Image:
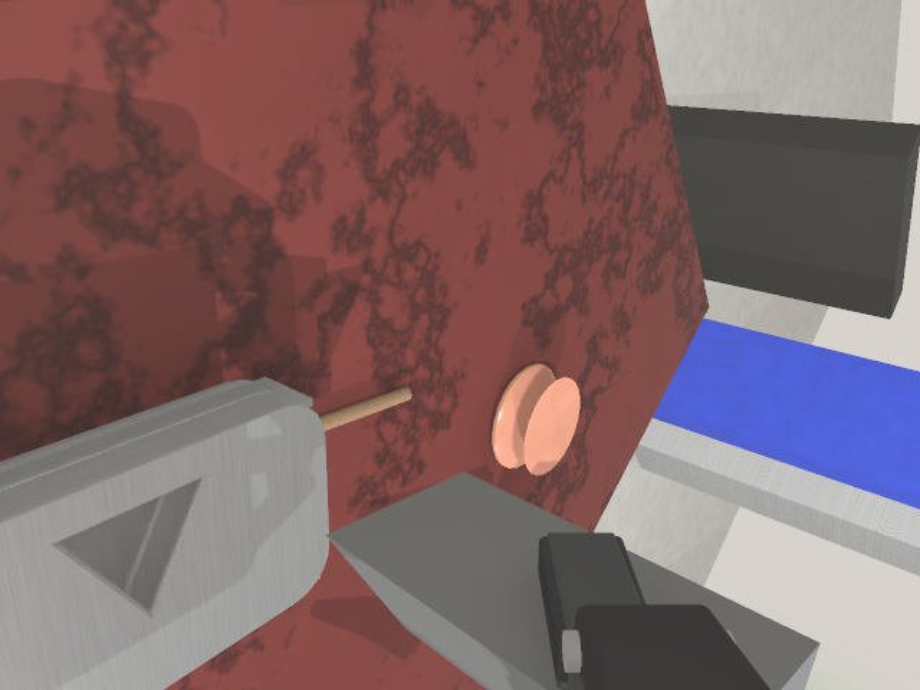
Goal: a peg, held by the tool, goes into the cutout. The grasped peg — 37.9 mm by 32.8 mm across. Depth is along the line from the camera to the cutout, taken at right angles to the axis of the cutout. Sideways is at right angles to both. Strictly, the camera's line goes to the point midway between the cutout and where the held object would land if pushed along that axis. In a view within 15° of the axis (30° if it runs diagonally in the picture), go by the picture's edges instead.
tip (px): (402, 545)
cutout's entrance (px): (142, 545)
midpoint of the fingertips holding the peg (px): (574, 645)
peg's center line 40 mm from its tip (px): (542, 633)
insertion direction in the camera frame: [-0.77, -0.26, 0.58]
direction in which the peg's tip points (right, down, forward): [-0.69, -0.21, 0.69]
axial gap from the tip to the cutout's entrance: 83 mm
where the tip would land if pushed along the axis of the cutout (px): (188, 423)
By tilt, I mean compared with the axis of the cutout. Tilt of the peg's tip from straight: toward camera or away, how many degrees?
Away, 8°
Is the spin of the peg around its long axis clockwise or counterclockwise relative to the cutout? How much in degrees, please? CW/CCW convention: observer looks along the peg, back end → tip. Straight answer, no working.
clockwise, 1°
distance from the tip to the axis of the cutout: 36 mm
